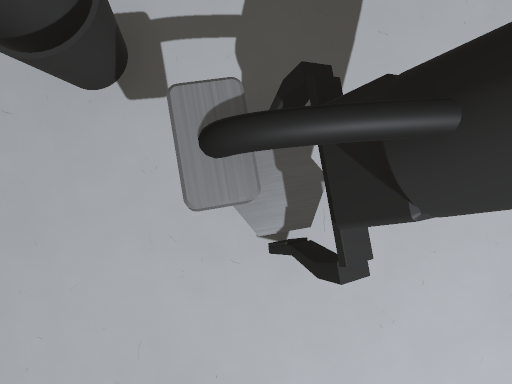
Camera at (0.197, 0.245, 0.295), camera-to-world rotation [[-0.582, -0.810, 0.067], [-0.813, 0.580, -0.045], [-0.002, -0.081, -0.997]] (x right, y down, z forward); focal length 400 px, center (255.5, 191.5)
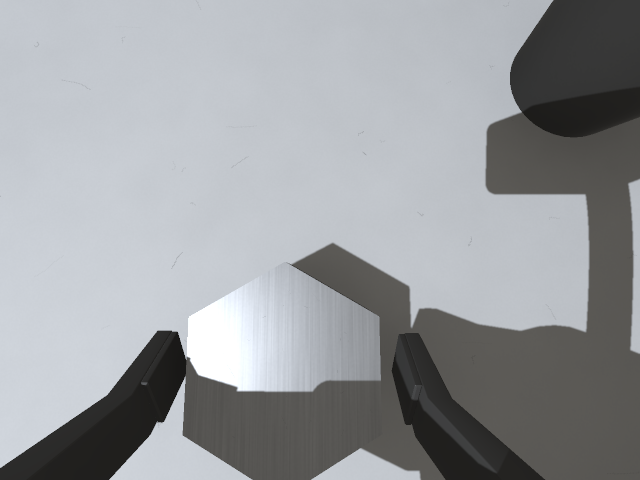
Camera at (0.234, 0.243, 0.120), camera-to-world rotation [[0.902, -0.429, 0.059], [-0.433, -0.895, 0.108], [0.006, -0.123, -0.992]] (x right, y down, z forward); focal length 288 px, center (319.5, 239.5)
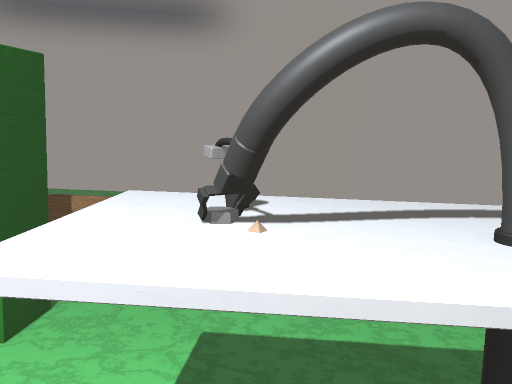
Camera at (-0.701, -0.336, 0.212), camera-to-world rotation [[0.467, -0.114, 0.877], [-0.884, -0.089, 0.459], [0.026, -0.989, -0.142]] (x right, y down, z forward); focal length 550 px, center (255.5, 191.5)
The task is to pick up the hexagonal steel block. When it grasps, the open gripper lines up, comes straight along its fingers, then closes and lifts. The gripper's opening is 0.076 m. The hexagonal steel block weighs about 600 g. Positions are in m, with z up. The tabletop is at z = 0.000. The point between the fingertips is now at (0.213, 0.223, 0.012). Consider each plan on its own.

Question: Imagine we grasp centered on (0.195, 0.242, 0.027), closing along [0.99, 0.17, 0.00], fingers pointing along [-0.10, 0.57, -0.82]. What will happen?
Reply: A finger hits the hexagonal steel block on the way in.

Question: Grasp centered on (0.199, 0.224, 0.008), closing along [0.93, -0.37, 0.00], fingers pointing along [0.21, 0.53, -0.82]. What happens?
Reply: A finger hits the hexagonal steel block on the way in.

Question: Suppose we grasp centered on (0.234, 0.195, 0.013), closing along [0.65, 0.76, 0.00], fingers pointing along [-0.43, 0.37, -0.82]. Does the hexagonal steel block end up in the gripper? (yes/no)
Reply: no

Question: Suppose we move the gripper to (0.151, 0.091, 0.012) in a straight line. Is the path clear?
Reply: Yes

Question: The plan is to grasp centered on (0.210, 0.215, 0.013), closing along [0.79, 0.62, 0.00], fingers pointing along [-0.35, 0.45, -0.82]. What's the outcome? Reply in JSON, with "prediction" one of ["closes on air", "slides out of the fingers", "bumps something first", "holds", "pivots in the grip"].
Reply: {"prediction": "holds"}

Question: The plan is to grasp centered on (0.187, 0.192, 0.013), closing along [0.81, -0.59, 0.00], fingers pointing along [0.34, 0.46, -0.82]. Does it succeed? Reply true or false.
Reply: false
